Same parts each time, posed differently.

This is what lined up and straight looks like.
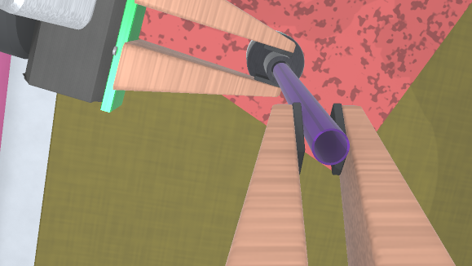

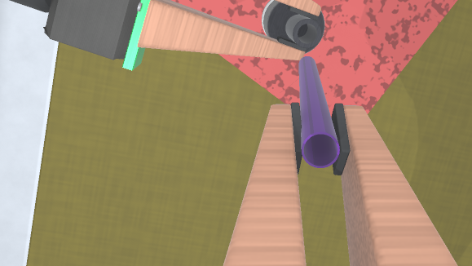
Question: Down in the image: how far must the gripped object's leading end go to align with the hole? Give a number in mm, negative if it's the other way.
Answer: -15.3
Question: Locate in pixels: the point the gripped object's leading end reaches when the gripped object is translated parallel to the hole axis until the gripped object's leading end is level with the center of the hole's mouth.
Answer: (304, 62)
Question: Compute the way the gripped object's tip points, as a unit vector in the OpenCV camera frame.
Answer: [0.04, -0.27, 0.96]

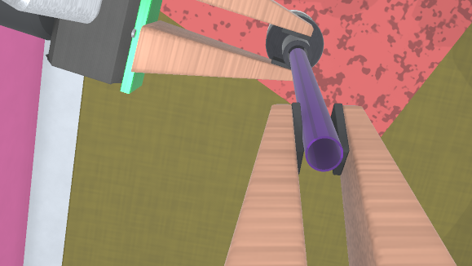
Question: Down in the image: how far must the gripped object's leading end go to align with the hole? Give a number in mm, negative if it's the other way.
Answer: -0.4
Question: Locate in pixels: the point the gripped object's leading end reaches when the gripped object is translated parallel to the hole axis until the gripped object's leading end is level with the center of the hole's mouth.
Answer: (297, 55)
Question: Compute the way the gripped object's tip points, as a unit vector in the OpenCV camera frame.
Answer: [0.00, -0.30, 0.95]

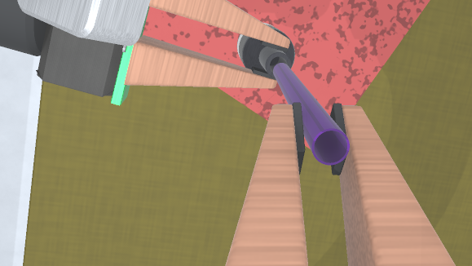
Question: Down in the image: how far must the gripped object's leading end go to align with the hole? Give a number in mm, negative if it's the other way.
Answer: 2.2
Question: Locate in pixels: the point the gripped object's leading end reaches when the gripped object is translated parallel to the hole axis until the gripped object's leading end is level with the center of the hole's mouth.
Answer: (273, 62)
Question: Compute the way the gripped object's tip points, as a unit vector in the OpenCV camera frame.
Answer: [-0.07, -0.24, 0.97]

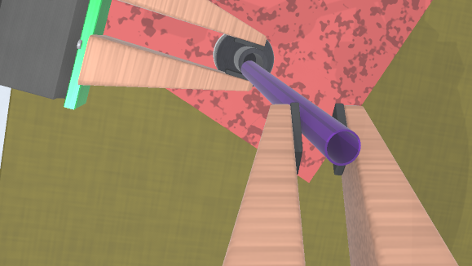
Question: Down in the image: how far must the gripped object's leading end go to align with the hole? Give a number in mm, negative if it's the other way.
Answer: -3.0
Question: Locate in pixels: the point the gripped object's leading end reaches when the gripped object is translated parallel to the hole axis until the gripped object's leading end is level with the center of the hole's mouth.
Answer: (248, 68)
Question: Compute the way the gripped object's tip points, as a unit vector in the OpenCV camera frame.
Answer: [-0.21, -0.24, 0.95]

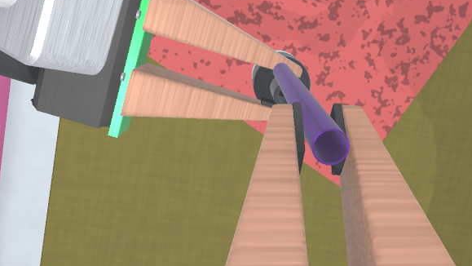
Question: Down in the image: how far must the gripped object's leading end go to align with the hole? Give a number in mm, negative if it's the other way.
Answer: 13.6
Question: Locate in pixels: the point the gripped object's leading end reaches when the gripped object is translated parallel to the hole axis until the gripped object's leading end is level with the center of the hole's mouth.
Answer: (281, 71)
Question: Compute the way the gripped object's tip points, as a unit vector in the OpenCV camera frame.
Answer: [-0.07, -0.24, 0.97]

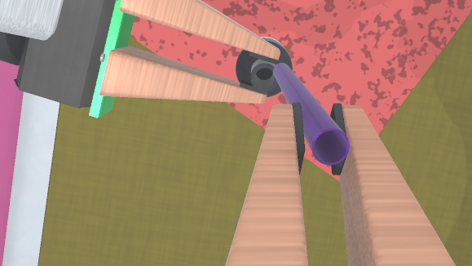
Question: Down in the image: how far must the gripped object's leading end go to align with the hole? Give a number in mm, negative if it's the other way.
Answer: 4.0
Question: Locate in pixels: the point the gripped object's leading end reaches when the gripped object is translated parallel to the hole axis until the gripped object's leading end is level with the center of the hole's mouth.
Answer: (281, 70)
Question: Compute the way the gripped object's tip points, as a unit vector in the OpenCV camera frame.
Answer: [-0.07, -0.24, 0.97]

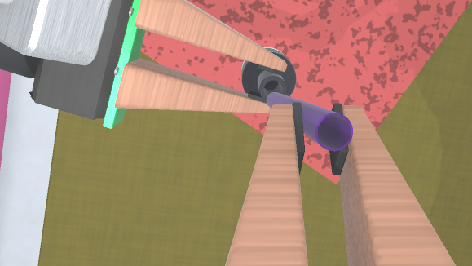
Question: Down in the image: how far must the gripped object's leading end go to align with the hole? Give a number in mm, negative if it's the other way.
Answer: -3.1
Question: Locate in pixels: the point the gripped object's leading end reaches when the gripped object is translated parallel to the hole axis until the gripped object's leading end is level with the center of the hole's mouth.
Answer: (272, 94)
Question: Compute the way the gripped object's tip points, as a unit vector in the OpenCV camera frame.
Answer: [-0.10, -0.11, 0.99]
